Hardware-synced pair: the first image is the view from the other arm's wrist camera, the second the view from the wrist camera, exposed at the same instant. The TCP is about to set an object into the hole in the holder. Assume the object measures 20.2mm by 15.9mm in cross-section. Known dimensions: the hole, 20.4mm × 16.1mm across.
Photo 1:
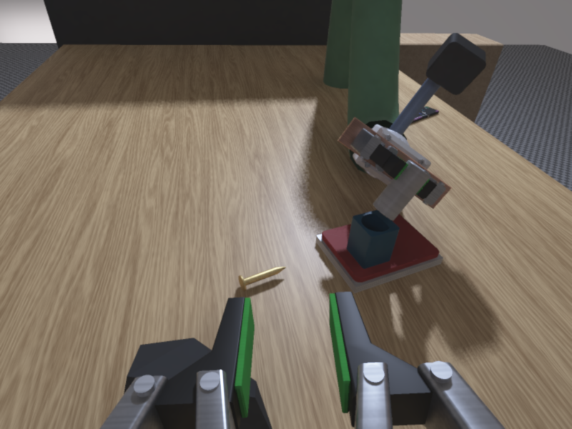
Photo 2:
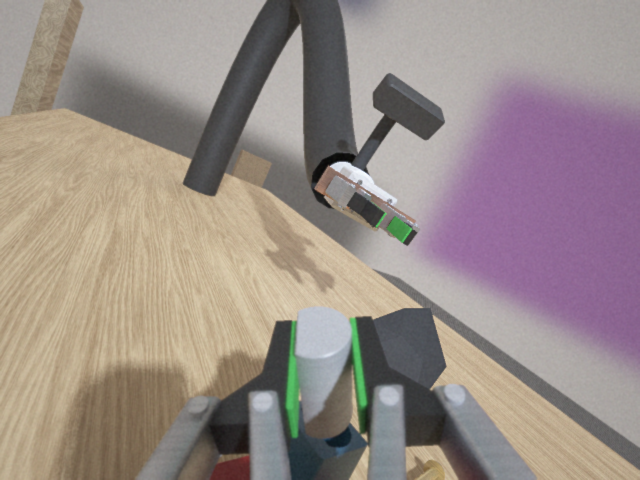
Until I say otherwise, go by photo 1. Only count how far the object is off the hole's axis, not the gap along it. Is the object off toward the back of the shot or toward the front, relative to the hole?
Toward the back
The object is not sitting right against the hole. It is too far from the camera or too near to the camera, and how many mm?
Too far from the camera, by 4 mm.
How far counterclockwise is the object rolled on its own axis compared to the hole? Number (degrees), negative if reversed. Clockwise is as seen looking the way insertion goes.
-35
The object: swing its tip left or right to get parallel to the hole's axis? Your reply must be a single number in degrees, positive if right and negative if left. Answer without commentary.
24
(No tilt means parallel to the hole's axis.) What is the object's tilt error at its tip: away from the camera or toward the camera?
The tip is off by 26° toward the camera.
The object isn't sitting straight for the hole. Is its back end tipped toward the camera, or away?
Away
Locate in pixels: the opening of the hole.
(375, 222)
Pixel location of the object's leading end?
(384, 212)
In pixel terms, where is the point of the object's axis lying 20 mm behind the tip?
(402, 190)
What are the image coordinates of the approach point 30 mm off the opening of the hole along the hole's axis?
(384, 186)
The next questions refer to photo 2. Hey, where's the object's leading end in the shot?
(323, 409)
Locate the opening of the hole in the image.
(325, 424)
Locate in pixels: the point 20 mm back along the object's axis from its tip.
(319, 371)
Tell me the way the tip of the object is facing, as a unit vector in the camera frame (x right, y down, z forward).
[0.06, 0.85, 0.52]
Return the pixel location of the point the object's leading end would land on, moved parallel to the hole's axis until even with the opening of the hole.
(314, 426)
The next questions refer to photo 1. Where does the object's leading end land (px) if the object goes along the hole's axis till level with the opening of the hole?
(382, 220)
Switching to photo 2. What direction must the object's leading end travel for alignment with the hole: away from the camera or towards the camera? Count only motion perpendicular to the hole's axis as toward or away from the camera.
away
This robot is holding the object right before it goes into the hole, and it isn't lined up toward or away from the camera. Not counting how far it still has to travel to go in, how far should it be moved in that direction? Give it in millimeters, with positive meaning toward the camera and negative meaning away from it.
-5 mm
